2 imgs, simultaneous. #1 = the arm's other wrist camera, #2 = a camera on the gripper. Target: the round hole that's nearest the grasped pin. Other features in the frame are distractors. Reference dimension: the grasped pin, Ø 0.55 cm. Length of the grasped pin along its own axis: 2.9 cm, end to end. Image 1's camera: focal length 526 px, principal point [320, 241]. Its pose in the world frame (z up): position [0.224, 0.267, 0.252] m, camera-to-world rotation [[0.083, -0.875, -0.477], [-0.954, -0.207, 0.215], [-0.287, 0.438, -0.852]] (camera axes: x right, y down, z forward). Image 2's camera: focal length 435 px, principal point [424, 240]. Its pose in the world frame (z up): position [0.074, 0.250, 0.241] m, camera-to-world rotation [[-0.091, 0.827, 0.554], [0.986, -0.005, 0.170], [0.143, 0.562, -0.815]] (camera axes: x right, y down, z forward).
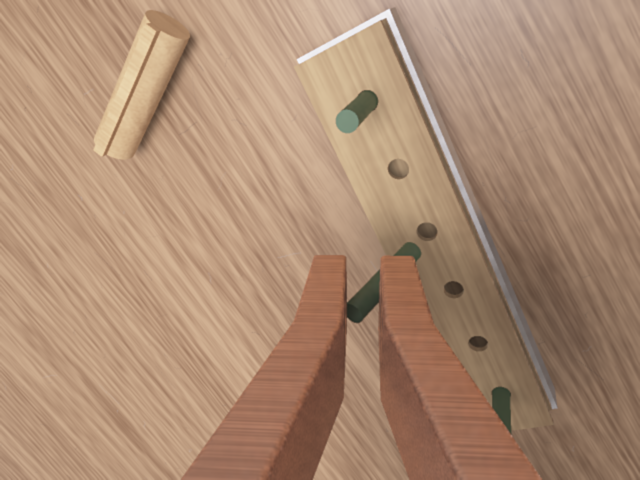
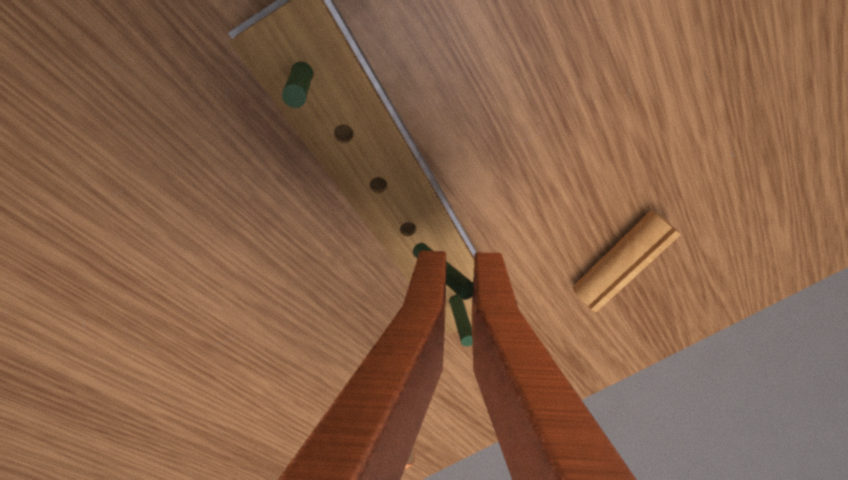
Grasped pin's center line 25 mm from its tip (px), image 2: [460, 284]
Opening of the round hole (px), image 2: [408, 229]
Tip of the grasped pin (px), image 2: [419, 250]
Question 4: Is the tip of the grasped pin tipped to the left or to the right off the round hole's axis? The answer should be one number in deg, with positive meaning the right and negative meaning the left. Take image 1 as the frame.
18
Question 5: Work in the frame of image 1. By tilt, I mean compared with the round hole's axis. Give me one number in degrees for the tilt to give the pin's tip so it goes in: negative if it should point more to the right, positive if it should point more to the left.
+18°
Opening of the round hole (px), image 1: [426, 231]
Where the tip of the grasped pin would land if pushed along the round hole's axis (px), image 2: [415, 228]
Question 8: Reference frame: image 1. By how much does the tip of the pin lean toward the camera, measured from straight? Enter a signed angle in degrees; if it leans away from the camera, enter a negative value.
12°
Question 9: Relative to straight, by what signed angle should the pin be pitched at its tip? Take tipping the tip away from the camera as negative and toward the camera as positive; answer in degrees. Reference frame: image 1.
-12°
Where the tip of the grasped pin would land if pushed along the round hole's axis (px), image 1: [418, 230]
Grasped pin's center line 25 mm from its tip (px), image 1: [361, 304]
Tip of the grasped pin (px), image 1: [412, 250]
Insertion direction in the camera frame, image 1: [0.29, -0.44, 0.85]
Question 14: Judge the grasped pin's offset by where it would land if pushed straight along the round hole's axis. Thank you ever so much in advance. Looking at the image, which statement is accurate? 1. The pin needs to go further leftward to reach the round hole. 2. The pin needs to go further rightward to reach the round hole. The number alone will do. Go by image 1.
2
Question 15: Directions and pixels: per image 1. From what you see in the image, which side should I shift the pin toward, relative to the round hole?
The right
